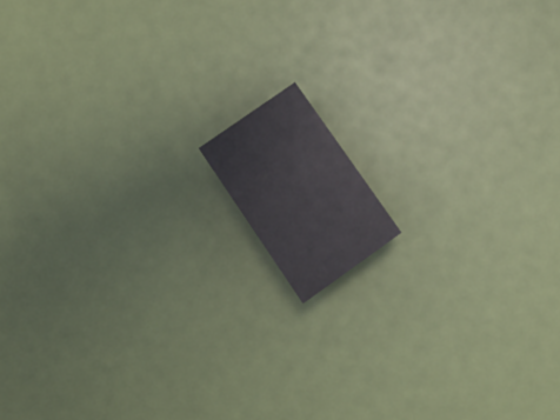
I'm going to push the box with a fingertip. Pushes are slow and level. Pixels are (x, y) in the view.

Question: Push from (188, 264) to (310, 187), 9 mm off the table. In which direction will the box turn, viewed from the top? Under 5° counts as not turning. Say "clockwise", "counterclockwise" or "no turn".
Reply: no turn

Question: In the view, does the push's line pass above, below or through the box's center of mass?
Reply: Through it

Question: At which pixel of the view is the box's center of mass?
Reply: (303, 191)

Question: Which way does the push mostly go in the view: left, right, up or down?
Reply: right
